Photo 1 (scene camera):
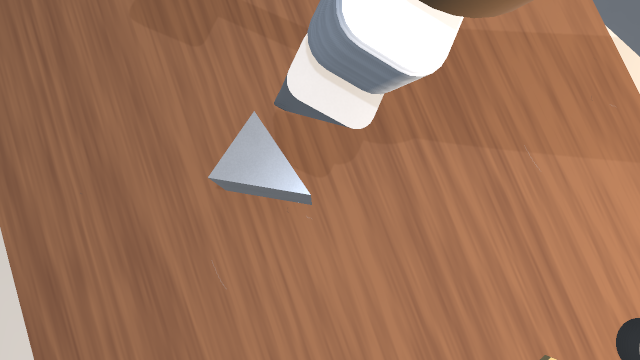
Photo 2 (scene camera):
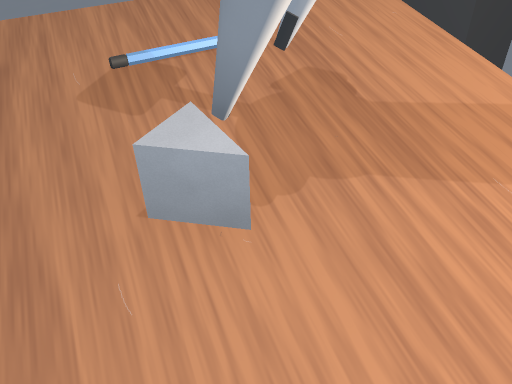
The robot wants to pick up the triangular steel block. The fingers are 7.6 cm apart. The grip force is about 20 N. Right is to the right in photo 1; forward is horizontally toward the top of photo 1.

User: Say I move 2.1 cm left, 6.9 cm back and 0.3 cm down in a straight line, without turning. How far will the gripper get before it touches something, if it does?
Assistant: About 1.5 cm
